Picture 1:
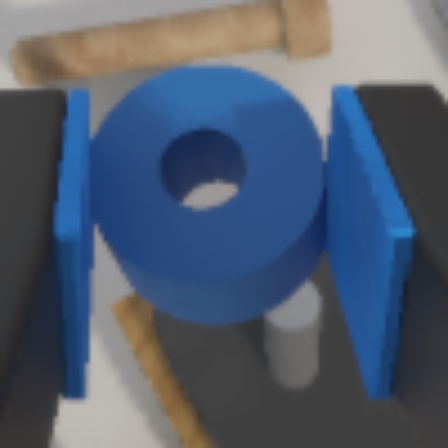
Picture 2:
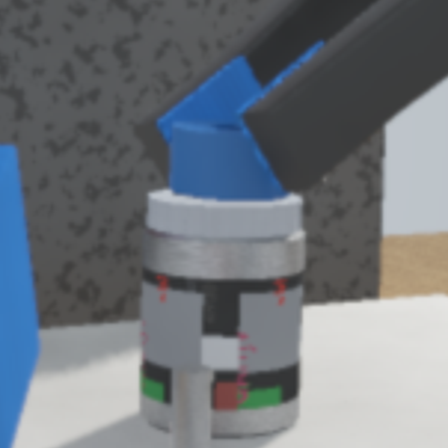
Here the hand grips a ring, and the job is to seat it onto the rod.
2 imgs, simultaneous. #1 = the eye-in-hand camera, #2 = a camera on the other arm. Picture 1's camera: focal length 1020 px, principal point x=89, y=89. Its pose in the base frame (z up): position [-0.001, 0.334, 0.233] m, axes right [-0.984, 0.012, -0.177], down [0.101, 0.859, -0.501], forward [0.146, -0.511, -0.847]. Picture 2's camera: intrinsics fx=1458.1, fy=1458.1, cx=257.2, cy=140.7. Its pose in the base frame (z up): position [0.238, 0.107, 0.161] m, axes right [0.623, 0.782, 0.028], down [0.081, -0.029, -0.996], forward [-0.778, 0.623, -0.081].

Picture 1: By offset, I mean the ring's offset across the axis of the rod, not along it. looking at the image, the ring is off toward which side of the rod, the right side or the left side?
the left side

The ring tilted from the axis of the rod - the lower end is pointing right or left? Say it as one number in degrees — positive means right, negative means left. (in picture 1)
3

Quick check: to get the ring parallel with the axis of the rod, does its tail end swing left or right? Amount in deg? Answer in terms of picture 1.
right, 3°

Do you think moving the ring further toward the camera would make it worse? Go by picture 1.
Yes

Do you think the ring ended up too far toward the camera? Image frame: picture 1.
Yes

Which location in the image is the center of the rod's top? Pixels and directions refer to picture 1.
x=291, y=302

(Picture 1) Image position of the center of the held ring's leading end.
x=216, y=218

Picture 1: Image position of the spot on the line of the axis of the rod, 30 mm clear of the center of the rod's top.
x=289, y=220

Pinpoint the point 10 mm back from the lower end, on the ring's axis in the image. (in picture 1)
x=205, y=181

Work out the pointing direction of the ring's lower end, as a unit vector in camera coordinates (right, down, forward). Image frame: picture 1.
[0.22, 0.50, 0.84]

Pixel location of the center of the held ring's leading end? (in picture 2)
x=229, y=192

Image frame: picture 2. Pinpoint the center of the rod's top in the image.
x=192, y=368

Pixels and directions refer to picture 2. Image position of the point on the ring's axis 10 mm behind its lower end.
x=232, y=143

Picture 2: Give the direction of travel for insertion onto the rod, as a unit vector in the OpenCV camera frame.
[-0.03, 1.00, 0.08]

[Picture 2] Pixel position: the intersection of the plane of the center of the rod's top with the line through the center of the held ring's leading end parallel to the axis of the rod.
x=224, y=375

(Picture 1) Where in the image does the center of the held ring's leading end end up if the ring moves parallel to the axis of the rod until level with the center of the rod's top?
x=235, y=321
